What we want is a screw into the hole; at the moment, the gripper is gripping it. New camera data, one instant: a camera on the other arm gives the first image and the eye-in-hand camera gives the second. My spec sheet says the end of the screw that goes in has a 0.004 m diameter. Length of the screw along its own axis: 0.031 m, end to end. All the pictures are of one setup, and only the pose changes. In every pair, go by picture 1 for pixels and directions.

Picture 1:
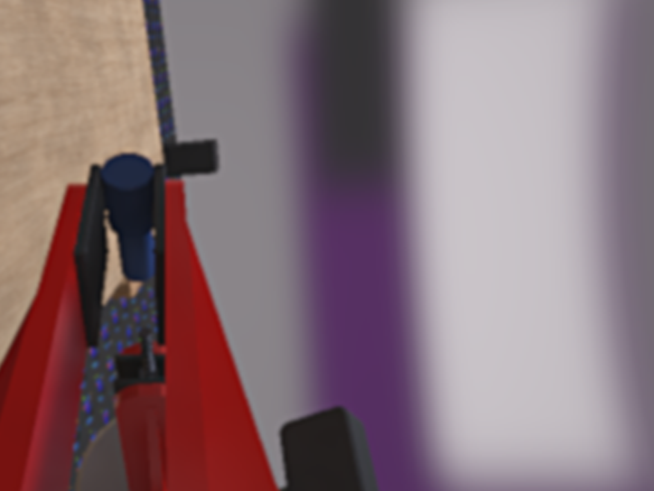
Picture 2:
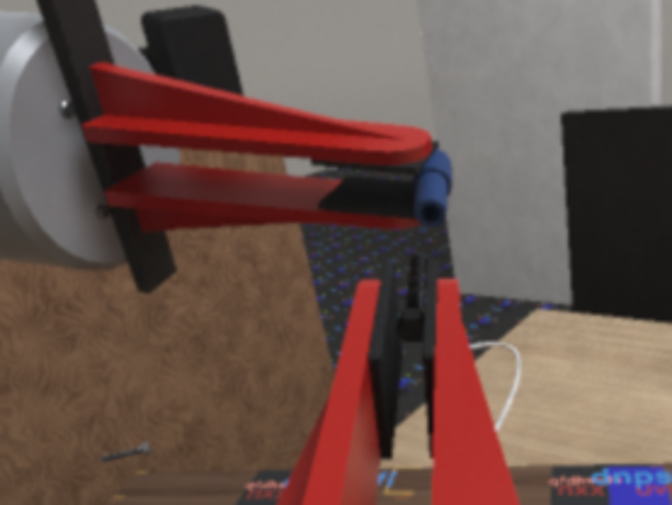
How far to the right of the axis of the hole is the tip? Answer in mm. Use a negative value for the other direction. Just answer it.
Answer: 0.2

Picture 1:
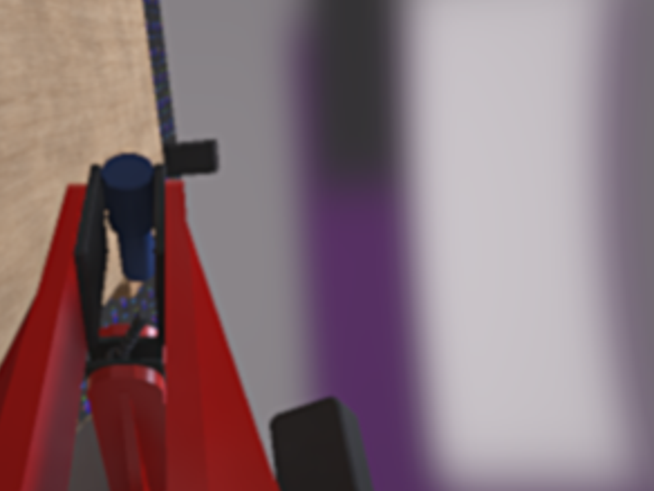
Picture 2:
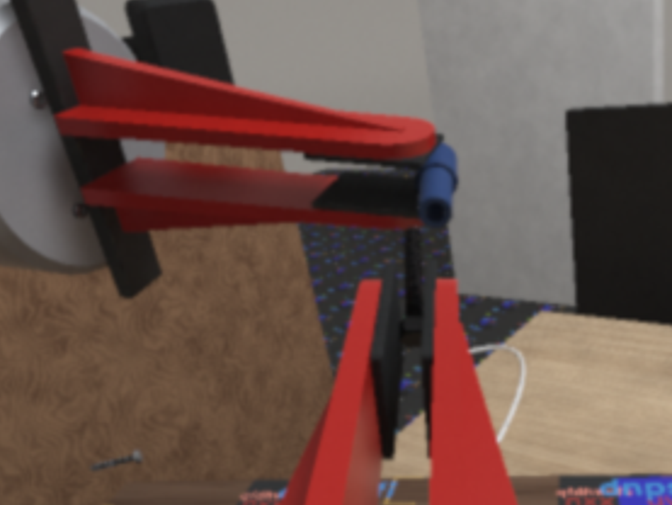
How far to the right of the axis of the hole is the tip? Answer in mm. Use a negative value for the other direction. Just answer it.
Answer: 0.8

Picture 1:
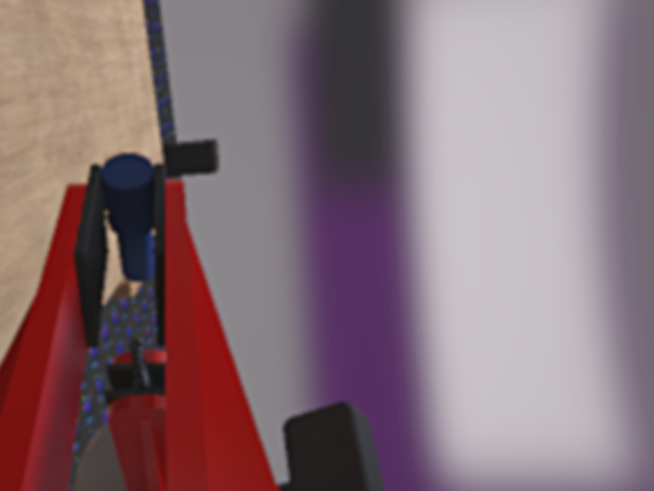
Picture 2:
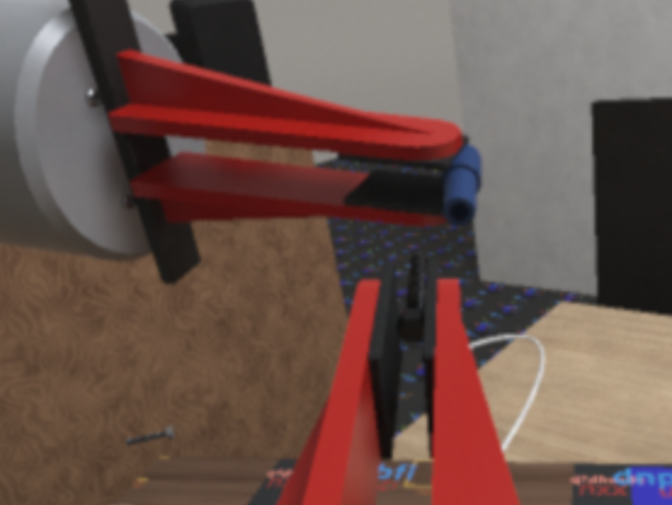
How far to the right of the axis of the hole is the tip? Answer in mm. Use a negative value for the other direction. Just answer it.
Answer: -3.0

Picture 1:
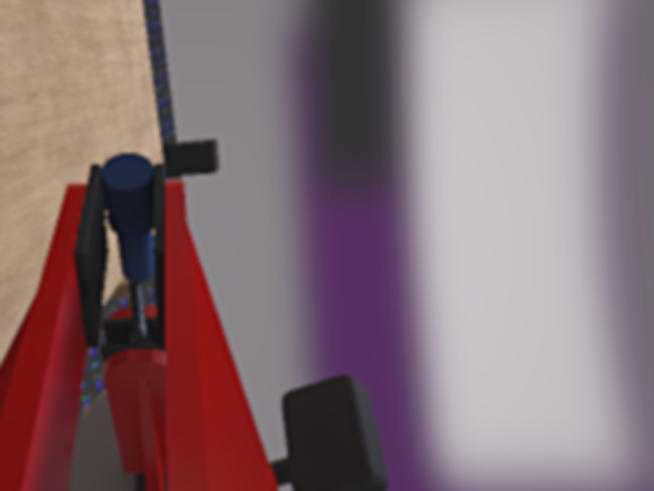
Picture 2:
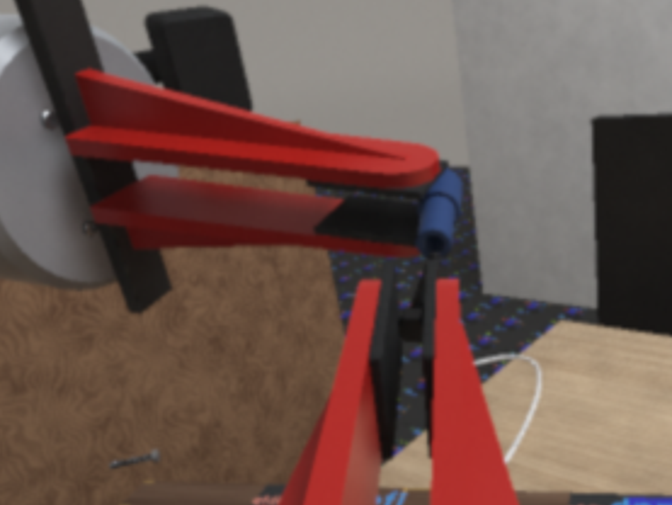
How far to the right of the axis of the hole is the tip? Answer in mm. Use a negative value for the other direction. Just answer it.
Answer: -1.0

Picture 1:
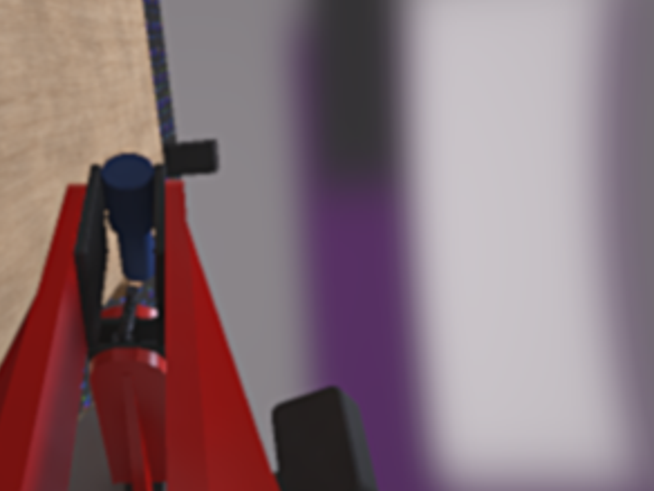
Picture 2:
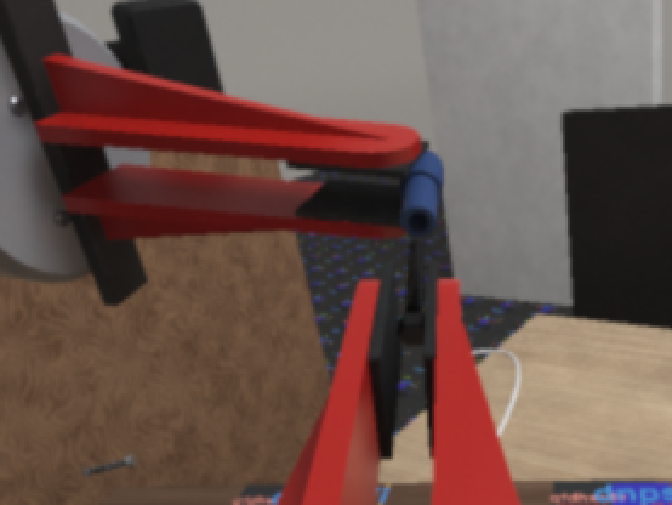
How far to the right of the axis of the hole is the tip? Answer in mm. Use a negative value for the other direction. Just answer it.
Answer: -1.9

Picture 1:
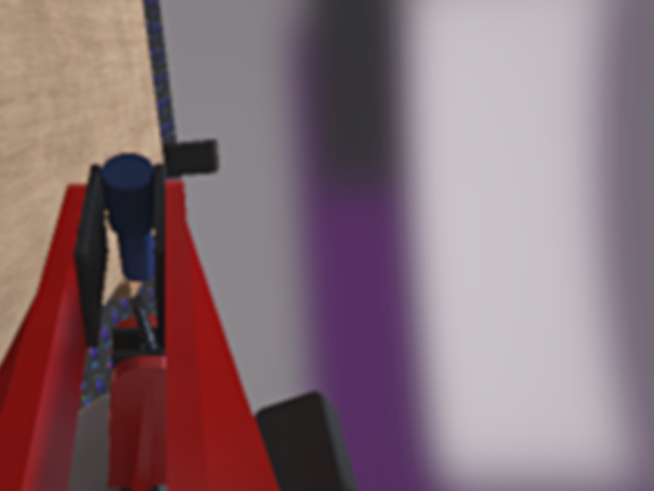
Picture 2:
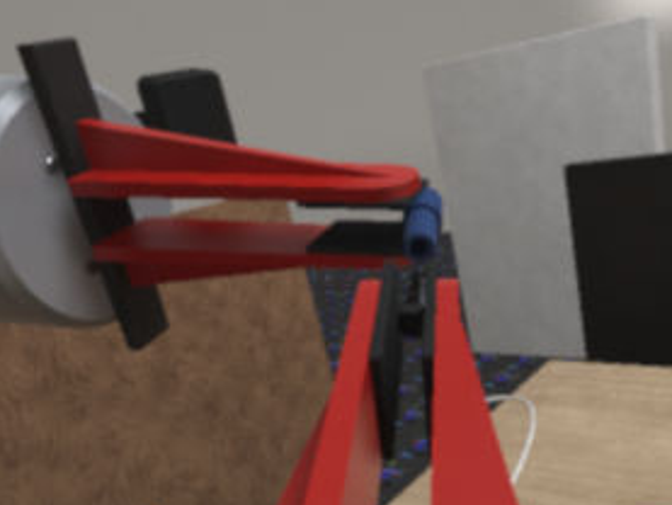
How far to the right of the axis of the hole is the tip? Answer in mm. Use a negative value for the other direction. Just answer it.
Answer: -1.2
